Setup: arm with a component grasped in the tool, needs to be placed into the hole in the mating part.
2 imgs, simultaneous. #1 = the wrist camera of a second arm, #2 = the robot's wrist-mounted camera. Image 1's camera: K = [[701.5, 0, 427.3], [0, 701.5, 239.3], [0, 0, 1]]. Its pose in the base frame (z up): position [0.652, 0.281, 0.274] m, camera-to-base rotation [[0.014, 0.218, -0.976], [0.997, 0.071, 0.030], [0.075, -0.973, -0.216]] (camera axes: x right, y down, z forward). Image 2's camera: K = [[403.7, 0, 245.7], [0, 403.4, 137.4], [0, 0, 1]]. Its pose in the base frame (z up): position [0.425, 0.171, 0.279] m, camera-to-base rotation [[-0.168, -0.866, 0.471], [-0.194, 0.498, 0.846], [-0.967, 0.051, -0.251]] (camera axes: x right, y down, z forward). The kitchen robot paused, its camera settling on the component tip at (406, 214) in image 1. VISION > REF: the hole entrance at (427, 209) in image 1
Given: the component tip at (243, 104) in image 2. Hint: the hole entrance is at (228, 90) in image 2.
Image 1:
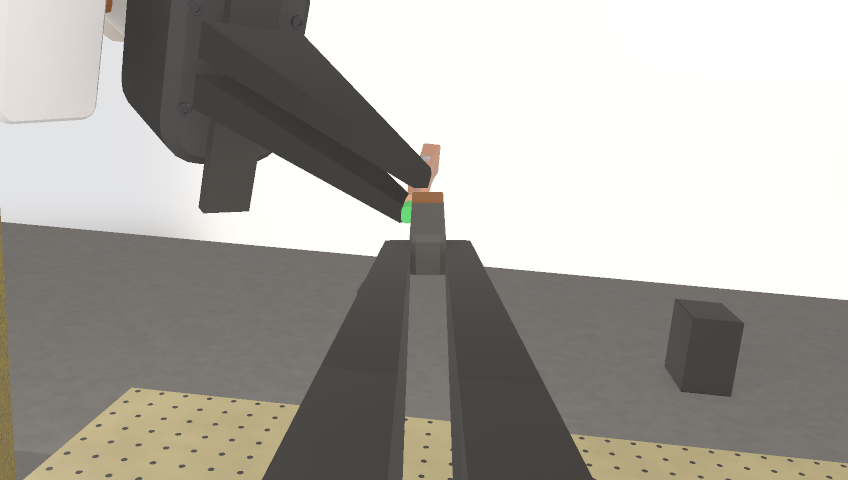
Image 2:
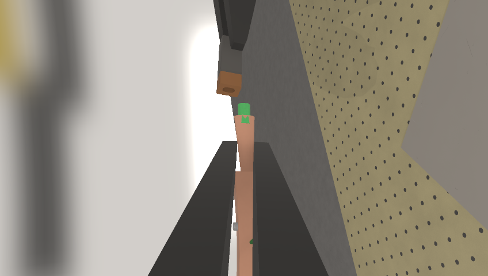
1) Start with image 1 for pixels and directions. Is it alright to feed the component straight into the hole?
Not yet. Tilt the component's rear end 5 degrees left and 4 degrees toward the camera, pivoting on its leading end. Roll it 5 degrees clockwise, as seen from its rear end. Shift the component 4.4 mm right and 4.6 mm toward the camera. Then slide it straight in.
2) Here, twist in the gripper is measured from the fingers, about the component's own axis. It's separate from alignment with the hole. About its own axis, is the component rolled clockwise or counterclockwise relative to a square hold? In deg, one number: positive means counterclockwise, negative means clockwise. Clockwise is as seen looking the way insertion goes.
-10
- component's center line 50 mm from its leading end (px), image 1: (427, 166)
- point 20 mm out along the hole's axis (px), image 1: (427, 179)
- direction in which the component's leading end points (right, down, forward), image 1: [-0.09, 0.31, -0.95]
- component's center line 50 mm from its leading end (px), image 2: (251, 257)
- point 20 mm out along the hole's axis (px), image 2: (226, 138)
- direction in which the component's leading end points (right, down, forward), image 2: [-0.04, -0.91, 0.41]
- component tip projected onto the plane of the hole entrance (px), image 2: (244, 84)
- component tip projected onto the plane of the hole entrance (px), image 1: (405, 229)
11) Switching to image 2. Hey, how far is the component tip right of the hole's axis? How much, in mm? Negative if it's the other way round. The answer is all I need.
+5.4
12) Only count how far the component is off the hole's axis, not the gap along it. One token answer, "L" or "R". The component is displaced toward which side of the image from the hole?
R
